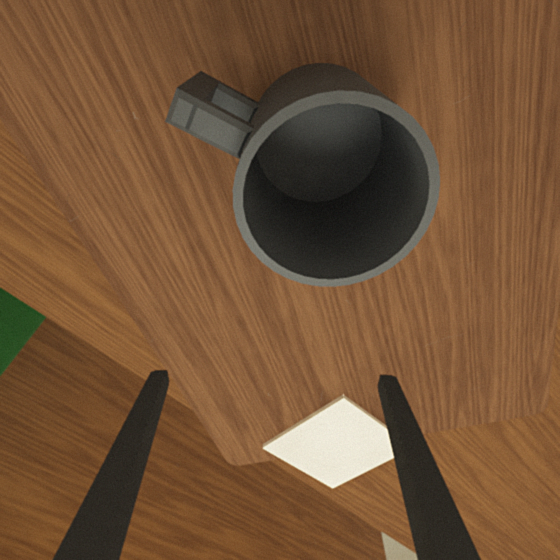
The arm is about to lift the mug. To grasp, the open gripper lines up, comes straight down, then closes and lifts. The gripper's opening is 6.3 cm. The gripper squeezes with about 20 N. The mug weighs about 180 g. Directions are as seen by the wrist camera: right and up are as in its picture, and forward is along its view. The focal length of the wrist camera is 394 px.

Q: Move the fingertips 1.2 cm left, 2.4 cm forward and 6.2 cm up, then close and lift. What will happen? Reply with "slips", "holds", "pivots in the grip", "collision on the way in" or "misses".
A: holds

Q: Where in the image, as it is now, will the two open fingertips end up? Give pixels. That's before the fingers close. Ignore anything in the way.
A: (153, 186) and (327, 190)
